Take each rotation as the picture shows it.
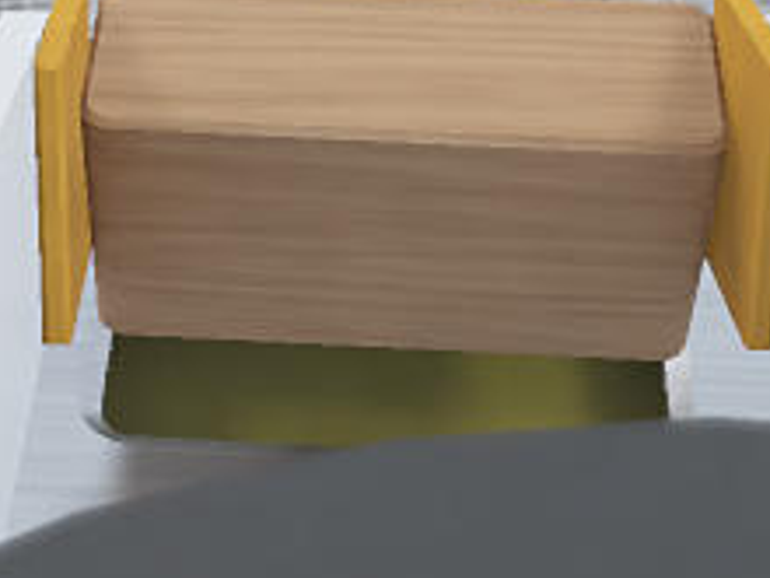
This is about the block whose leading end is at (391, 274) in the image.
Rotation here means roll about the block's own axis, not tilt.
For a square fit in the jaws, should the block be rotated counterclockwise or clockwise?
counterclockwise

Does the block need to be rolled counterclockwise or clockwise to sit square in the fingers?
counterclockwise
